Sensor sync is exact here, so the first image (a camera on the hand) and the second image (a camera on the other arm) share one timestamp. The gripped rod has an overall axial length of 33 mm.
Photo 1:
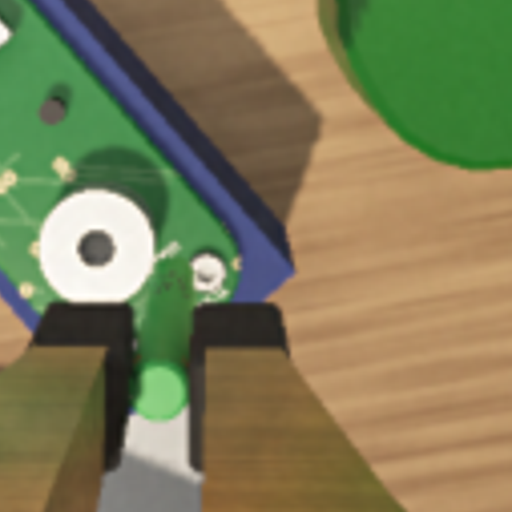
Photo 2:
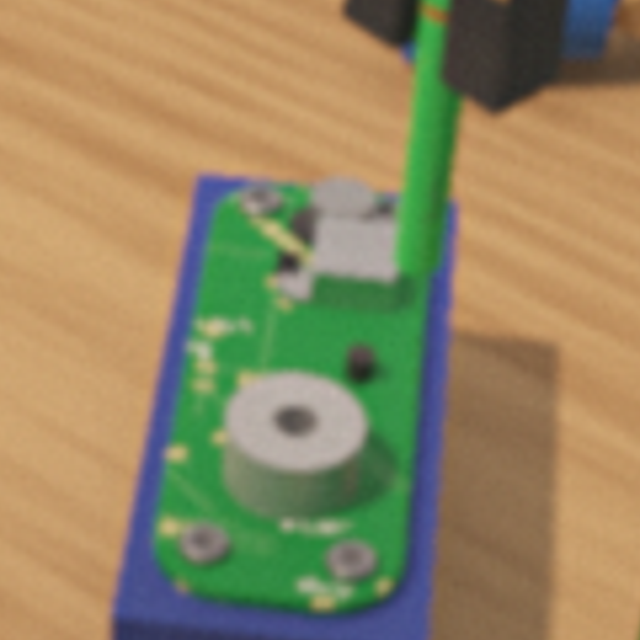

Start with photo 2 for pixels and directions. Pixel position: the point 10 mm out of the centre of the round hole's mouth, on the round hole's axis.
(302,348)
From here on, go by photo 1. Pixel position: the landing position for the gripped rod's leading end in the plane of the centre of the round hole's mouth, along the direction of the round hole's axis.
(182,223)
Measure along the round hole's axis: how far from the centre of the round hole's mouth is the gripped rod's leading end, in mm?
26.6 mm
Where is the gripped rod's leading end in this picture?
(173,277)
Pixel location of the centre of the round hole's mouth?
(96,248)
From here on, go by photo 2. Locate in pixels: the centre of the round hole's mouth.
(295,420)
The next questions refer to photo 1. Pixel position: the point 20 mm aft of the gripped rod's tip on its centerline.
(165,338)
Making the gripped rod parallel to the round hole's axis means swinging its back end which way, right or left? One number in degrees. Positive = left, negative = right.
0
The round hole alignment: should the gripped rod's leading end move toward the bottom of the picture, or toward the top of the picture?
down
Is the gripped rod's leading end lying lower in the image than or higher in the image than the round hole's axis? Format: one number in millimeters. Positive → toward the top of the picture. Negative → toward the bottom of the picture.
3.2
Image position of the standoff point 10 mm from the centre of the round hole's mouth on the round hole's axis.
(87,268)
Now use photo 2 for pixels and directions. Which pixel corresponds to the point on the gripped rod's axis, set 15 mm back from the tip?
(433,138)
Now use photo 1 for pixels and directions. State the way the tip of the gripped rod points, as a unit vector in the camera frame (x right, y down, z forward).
[0.00, 0.01, 1.00]
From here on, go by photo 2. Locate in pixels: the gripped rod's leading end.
(417,263)
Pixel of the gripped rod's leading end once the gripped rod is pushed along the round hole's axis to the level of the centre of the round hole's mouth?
(391,463)
